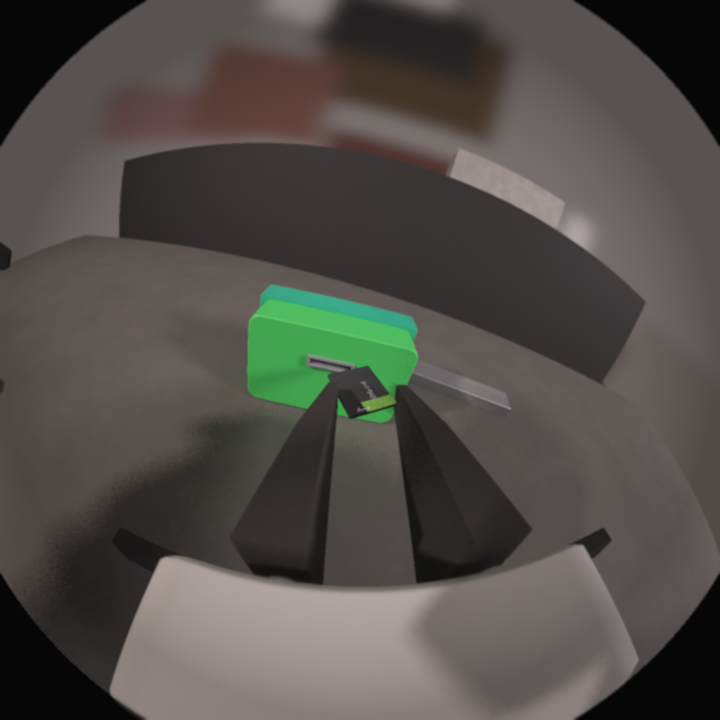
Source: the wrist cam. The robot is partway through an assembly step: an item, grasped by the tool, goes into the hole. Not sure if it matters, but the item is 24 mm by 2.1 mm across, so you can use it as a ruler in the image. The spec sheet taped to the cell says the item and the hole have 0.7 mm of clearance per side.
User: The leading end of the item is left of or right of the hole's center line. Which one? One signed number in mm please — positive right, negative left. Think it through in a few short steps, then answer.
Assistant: Leading end at x=348, y=371, hole at x=330, y=365
Gap along the axis ≈ 13.5 mm
Pushed straight in, it lands at x=349, y=357
Its miss has a component of 17.8 px right
Scale that way ≈ 1.68 px/mm
Offset = 17.8 / 1.68 = 10.6 mm
Answer: +10.6
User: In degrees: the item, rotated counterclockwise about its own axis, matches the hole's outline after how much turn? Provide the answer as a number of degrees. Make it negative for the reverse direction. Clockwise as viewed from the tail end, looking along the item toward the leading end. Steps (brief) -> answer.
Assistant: Across its leading end, its midline runs from x=327, y=375 to x=368, y=366
Matched to the hole, that would run from x=327, y=371 to x=367, y=370
So it's rolled about 12° counterclockwise
Answer: -12
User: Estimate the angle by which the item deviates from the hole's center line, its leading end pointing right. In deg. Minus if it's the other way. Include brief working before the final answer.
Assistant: Leading end at x=348, y=371
30 mm back along its center line: x=372, y=408
If it were straight, that would be at x=345, y=409
The difference has a component of 26.7 px right
At about 2.17 px/mm, that's 26.7 / 2.17 = 12.3 mm
Its tail end leans asin(12.3 / 30) = 24° that way, so its leading end points left
Answer: -24
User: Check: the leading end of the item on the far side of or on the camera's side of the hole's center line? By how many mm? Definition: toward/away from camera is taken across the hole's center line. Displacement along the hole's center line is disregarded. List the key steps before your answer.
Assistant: Leading end at x=348, y=371, hole at x=330, y=365
Gap along the axis ≈ 13.5 mm
Pushed straight in, it lands at x=349, y=357
Its miss has a component of 10.1 px towards the camera
Scale that way ≈ 1.4 px/mm
Offset = 10.1 / 1.4 = 7.2 mm
Answer: camera's side, 7.2 mm
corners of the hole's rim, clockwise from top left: x=309, y=358, x=351, y=367, x=350, y=372, x=309, y=363
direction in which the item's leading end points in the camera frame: [-0.41, -0.55, 0.73]
